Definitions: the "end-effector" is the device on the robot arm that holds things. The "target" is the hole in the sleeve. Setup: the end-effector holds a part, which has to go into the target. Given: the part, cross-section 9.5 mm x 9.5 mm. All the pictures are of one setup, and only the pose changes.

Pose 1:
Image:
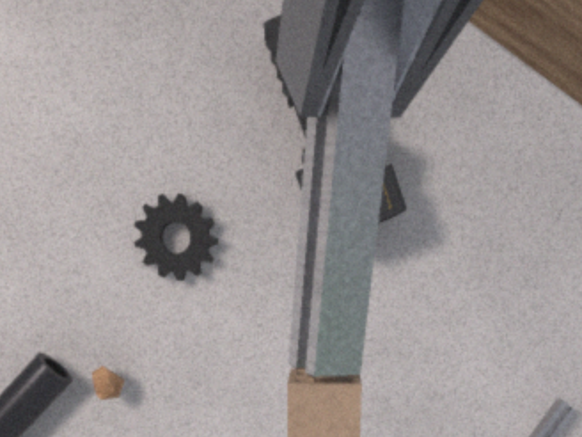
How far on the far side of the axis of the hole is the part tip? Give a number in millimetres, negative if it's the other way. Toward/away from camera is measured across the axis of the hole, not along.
-2.4

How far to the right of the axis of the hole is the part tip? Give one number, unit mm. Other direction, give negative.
-0.2

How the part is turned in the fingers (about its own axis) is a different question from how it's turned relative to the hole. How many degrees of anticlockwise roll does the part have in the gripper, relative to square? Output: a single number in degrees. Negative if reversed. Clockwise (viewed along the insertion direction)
2

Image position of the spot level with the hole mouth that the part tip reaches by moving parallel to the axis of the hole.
[323, 379]

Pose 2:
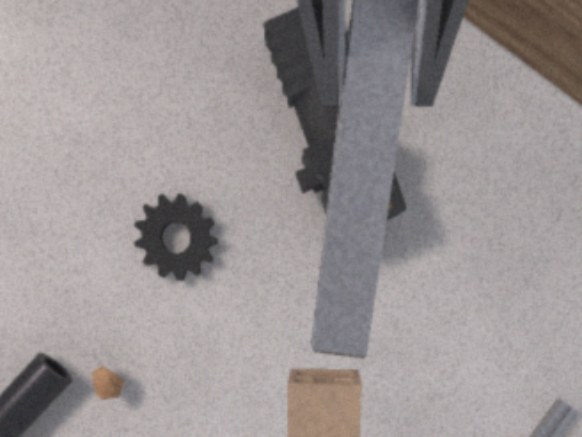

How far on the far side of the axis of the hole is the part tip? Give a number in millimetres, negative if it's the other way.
-1.2

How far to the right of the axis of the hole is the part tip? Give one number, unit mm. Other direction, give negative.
2.2

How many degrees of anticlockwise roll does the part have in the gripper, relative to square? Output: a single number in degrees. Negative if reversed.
6

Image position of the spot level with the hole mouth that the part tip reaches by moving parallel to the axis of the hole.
[336, 377]

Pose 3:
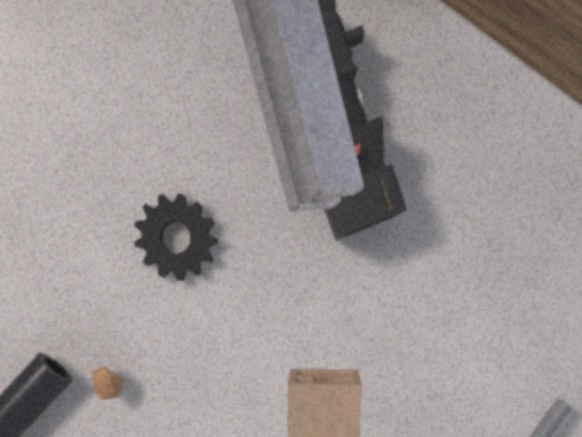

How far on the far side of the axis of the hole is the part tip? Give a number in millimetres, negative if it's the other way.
2.6

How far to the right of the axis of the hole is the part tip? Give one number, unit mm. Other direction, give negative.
0.0

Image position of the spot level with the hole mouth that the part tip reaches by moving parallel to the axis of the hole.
[324, 373]

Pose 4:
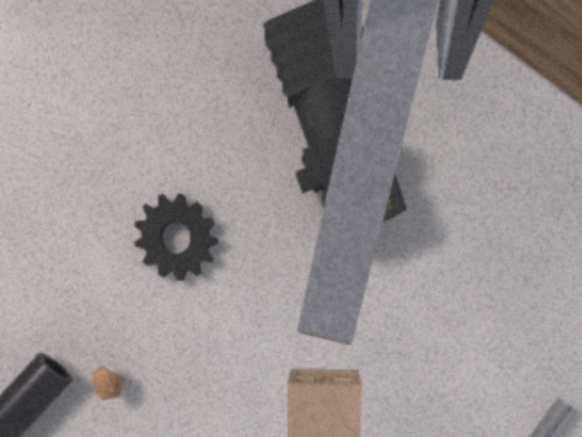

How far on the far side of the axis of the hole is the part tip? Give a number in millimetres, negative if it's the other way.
-3.6

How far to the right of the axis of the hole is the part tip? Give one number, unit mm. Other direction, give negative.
-0.2

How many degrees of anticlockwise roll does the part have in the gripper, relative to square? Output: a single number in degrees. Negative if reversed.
0

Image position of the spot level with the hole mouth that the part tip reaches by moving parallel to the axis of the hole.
[323, 380]

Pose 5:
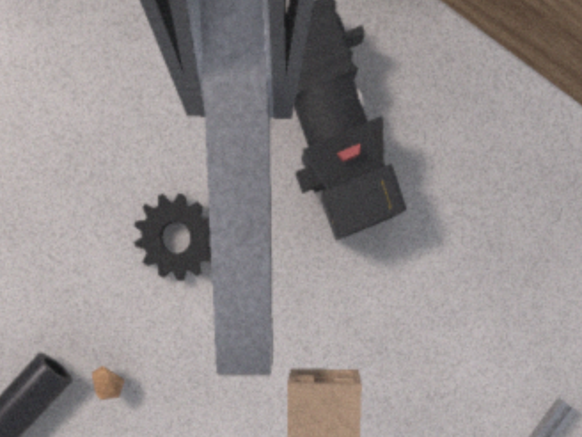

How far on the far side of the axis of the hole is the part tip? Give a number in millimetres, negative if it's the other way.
-0.3

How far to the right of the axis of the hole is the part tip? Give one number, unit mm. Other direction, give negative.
-14.3

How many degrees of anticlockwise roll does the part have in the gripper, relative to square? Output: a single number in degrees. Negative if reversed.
0

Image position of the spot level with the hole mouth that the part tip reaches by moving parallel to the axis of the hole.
[246, 376]

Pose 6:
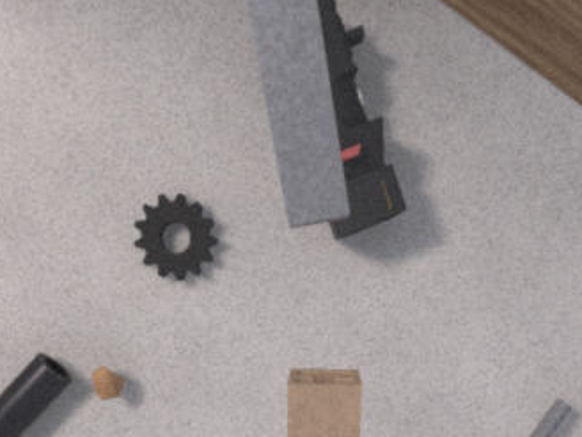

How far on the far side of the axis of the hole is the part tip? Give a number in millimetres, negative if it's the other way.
-8.3

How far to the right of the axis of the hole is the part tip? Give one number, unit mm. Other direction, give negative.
-1.1

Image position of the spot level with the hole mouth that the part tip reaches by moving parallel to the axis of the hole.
[318, 386]

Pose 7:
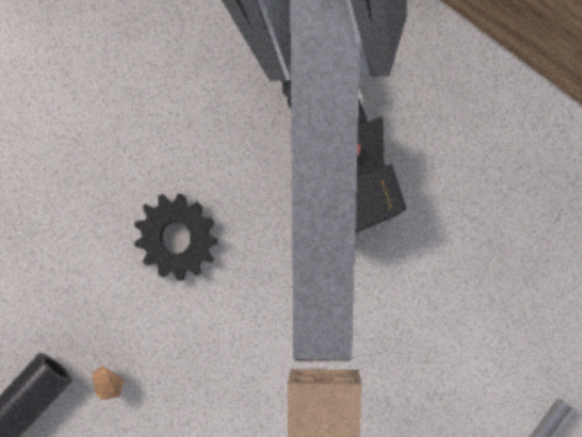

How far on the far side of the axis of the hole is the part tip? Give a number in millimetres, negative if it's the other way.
-10.4

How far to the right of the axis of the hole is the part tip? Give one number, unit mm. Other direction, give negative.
-0.5

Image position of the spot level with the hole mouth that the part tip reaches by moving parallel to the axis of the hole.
[321, 389]

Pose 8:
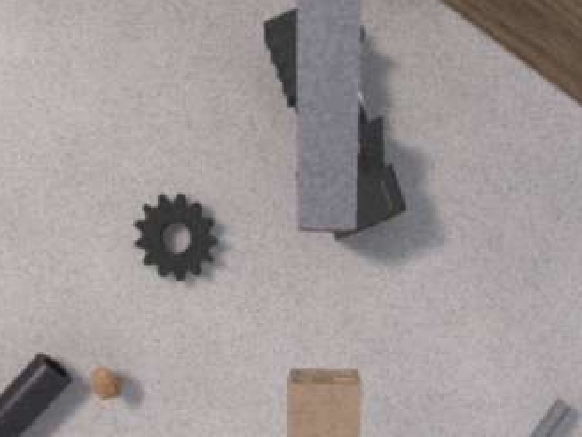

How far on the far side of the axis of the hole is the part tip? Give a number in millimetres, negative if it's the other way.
0.0

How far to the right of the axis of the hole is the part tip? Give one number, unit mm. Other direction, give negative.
0.0

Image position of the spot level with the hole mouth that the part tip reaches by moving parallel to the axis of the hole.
[324, 376]
